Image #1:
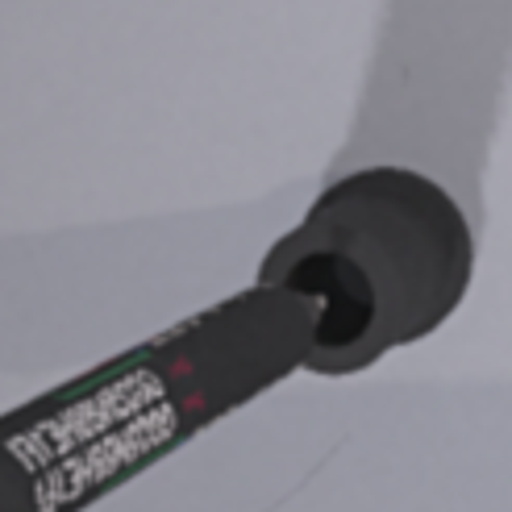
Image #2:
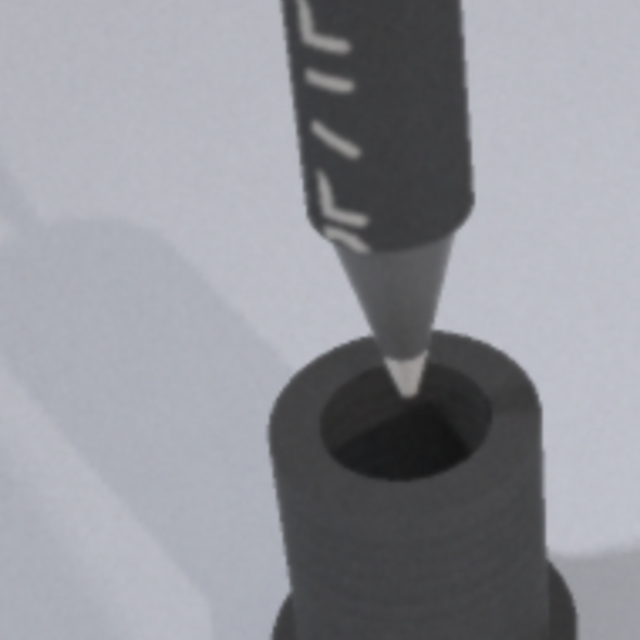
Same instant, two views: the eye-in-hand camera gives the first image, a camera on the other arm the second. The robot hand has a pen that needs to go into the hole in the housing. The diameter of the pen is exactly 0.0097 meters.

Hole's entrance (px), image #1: (327, 299)
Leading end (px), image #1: (321, 301)
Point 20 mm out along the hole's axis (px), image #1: (269, 344)
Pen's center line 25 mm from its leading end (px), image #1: (230, 353)
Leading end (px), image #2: (408, 391)
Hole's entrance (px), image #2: (406, 419)
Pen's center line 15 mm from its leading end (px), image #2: (390, 198)
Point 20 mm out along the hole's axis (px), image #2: (383, 174)
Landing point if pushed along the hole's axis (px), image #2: (410, 417)
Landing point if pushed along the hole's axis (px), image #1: (327, 296)
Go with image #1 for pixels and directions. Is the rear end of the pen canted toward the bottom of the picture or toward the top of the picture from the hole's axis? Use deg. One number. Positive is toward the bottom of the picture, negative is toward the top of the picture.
-1
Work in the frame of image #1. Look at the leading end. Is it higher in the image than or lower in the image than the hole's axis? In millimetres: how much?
0.3 mm higher
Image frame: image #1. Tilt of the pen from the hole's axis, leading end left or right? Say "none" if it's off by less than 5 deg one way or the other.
none
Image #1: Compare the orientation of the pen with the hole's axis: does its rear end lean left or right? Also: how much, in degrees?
3 deg left
